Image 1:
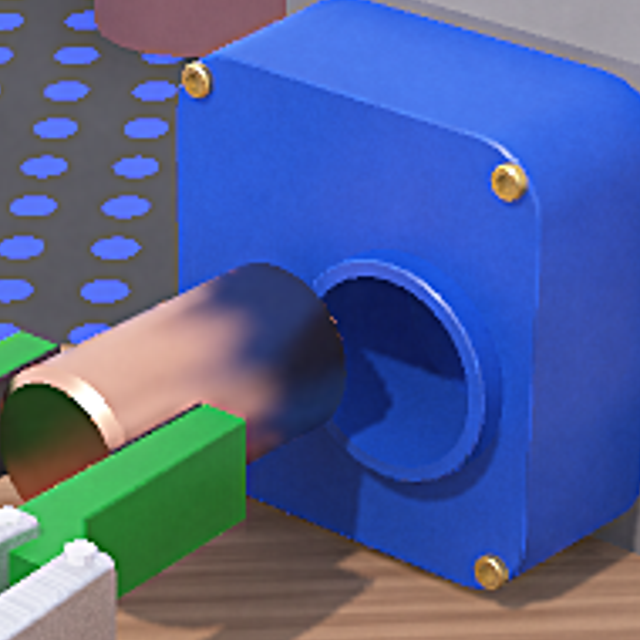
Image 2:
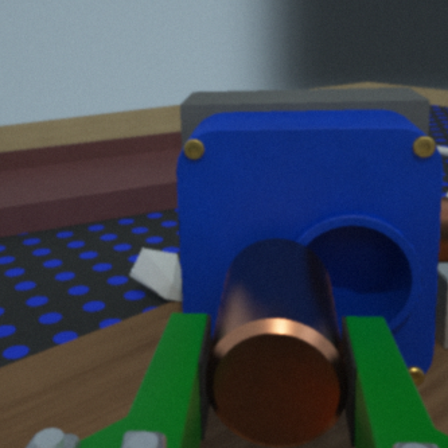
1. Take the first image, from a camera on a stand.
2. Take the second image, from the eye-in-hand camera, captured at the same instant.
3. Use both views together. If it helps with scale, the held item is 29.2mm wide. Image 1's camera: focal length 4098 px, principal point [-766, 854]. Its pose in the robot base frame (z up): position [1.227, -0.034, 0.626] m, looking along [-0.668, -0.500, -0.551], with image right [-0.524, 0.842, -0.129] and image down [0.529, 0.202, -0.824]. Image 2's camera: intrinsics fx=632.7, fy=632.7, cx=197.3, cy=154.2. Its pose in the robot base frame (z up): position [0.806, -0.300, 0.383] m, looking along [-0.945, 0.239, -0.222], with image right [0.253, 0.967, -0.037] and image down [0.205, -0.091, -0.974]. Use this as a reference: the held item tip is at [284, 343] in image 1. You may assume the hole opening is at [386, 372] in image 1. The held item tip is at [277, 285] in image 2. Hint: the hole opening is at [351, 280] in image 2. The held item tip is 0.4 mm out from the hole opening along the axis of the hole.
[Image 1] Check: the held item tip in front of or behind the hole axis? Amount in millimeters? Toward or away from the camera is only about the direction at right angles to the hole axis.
16.8 mm behind

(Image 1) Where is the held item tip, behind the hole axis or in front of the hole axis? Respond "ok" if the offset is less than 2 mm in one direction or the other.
behind

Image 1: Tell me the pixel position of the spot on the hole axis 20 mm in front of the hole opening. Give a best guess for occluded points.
[300, 419]

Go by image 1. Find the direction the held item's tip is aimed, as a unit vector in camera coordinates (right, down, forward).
[0.80, -0.40, 0.44]

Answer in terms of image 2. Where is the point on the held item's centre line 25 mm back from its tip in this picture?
[276, 327]

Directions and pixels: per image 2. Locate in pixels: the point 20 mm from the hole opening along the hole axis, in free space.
[361, 314]

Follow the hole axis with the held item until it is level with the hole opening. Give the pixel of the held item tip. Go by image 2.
[277, 284]

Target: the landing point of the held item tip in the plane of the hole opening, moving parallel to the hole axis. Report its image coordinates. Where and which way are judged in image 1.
[286, 343]

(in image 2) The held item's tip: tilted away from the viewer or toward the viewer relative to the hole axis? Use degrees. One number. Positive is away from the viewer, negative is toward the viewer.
1
